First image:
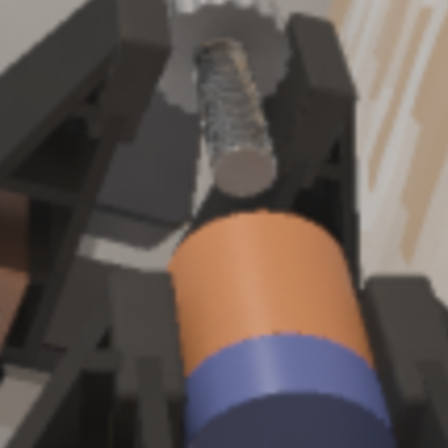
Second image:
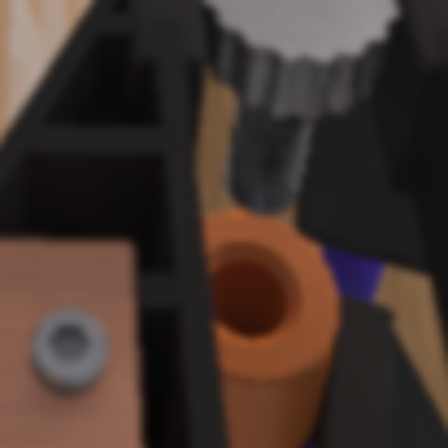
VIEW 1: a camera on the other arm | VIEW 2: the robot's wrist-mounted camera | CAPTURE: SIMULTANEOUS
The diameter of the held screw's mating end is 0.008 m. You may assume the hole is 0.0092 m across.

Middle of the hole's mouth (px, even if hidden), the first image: (254, 277)
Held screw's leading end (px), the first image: (244, 172)
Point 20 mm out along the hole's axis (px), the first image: (232, 160)
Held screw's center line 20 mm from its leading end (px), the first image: (222, 74)
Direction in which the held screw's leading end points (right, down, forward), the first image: [0.00, 0.53, -0.85]
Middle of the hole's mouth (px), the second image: (248, 291)
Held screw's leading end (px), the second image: (260, 185)
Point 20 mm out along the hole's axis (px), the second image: (266, 175)
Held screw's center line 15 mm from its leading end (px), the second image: (276, 91)
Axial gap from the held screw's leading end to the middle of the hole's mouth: 14.5 mm
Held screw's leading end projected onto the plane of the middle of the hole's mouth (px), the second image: (247, 267)
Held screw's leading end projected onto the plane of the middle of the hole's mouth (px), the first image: (262, 259)

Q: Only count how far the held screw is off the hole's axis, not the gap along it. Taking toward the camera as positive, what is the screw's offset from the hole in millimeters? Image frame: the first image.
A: 2.5 mm

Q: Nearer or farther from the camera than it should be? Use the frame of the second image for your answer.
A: farther

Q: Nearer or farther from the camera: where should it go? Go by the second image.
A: nearer

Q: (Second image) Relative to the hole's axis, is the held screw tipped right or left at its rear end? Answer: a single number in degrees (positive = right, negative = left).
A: 1
